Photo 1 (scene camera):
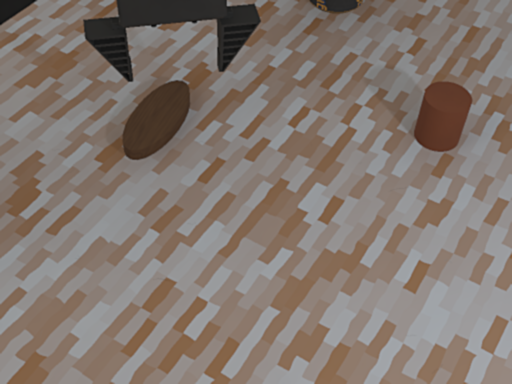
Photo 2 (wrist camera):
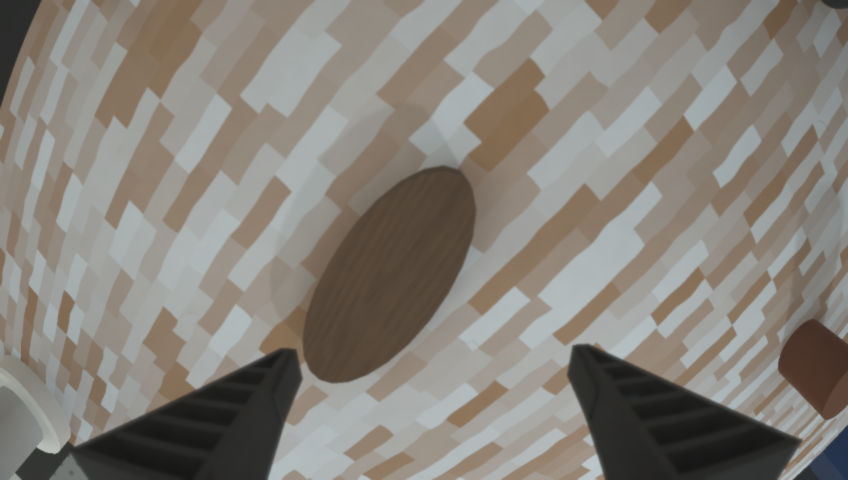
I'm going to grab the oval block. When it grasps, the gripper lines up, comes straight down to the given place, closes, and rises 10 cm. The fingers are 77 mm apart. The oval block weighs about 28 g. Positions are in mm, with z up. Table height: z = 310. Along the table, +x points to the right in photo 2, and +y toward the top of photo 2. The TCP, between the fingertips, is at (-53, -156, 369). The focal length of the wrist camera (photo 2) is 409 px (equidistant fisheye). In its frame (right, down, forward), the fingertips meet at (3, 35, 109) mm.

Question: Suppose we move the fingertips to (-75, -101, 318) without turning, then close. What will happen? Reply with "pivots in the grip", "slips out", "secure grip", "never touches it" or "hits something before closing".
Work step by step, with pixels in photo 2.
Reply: Open fingertips: (267, 150) and (481, 141)
Their height above the table: 8 mm
Way in: clear.
Between the pads: nothing. They close 4 mm to the side of it.
Answer: never touches it
